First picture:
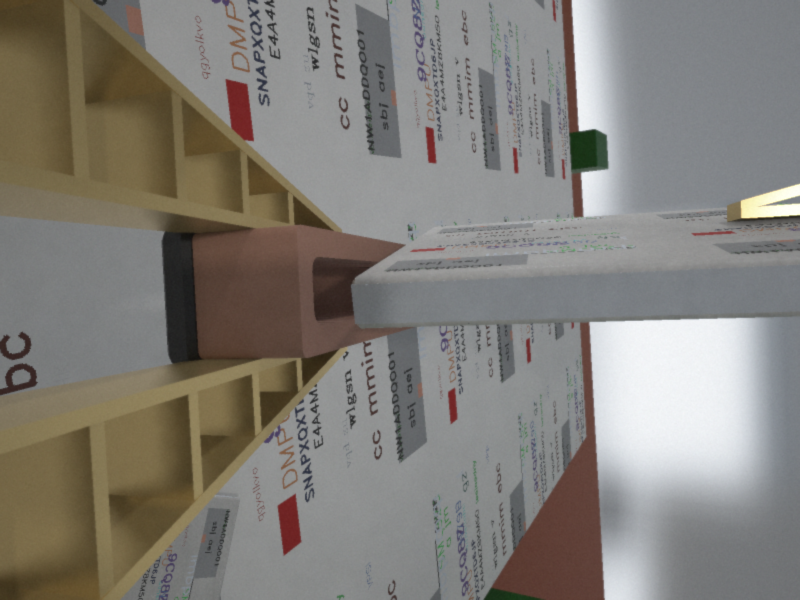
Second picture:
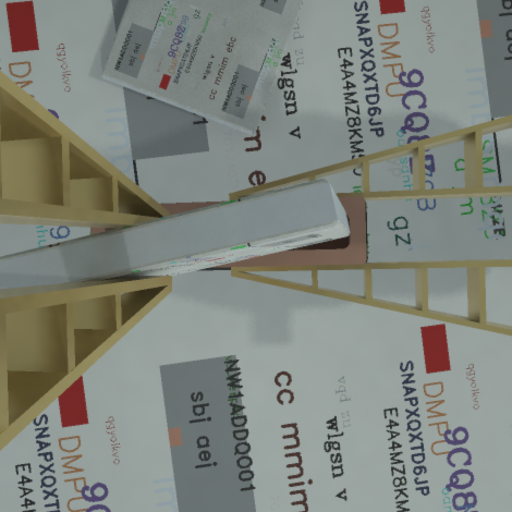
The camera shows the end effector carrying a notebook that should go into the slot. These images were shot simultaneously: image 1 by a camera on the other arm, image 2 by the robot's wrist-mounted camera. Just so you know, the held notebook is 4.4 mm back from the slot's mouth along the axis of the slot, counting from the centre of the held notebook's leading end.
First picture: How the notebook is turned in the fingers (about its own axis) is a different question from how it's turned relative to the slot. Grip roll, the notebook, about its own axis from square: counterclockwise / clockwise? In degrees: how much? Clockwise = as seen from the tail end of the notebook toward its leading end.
Counterclockwise, 11 degrees
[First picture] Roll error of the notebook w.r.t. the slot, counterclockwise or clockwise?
Counterclockwise
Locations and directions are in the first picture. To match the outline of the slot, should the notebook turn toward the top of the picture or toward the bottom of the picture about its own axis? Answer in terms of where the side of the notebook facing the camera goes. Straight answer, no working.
Up
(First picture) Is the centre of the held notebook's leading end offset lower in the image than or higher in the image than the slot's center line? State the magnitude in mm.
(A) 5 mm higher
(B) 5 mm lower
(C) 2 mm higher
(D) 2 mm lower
A
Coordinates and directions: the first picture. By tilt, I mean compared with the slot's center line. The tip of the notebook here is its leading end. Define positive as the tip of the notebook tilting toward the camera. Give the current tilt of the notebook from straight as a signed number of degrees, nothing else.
3
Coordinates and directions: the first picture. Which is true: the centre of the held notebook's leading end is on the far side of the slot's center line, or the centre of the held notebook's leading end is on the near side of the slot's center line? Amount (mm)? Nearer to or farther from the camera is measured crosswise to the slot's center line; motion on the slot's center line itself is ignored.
Near side, 1 mm
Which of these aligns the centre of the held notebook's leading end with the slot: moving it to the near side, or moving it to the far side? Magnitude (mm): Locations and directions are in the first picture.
Far side, 1 mm
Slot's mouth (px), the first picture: [388, 287]
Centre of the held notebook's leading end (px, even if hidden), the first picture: [404, 264]
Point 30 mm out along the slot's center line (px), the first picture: [527, 281]
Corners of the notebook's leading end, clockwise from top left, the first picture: [351, 281], [433, 228], [435, 254], [356, 326]
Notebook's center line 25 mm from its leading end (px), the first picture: [523, 258]
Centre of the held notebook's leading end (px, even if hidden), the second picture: [226, 249]
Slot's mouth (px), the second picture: [224, 234]
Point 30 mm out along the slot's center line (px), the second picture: [206, 231]
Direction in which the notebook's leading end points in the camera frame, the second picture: [0.19, -0.01, 0.98]
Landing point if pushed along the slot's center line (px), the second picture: [229, 249]
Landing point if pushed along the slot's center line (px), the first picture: [385, 265]
